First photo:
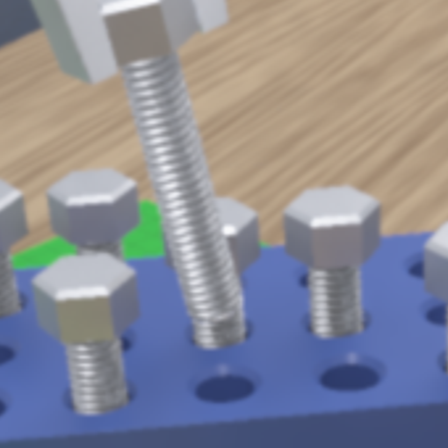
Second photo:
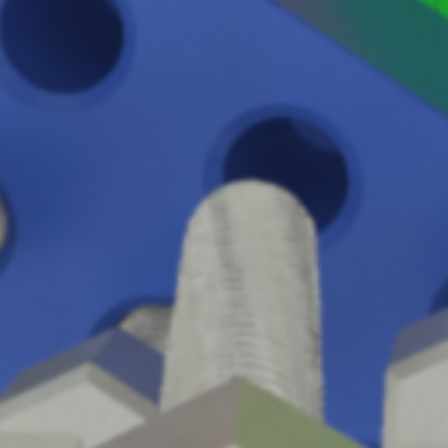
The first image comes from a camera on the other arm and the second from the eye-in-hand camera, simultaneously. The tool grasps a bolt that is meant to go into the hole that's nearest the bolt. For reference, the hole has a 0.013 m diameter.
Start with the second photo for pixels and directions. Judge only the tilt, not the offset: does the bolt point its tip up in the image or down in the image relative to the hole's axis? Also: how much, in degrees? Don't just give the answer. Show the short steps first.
Tip at (251, 239)
30 mm back along its center line: (244, 360)
If it were straight, that would be at (181, 346)
The difference has a component of 12.9 px down in the image
At about 12.43 px/mm, that's 12.9 / 12.43 = 1.0 mm
Its rear end leans asin(1.0 / 30) = 2° that way, so its tip points up in the image
Final answer: 2° up

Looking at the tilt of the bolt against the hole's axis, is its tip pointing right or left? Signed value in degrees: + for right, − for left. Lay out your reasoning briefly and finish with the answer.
Tip at (251, 239)
30 mm back along its center line: (244, 360)
If it were straight, that would be at (181, 346)
The difference has a component of 61.5 px right
At about 12.87 px/mm, that's 61.5 / 12.87 = 4.8 mm
Its rear end leans asin(4.8 / 30) = 9° that way, so its tip points left
Final answer: -9
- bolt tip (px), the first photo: (215, 308)
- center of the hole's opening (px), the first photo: (224, 383)
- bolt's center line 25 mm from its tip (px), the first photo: (187, 204)
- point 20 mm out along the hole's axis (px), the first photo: (217, 300)
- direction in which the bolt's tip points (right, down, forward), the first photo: [0.24, 0.82, 0.52]
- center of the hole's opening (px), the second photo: (282, 183)
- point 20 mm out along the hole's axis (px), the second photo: (246, 237)
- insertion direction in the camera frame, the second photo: [0.13, -0.22, 0.97]
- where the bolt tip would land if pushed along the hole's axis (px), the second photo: (282, 191)
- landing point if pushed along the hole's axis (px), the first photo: (222, 381)
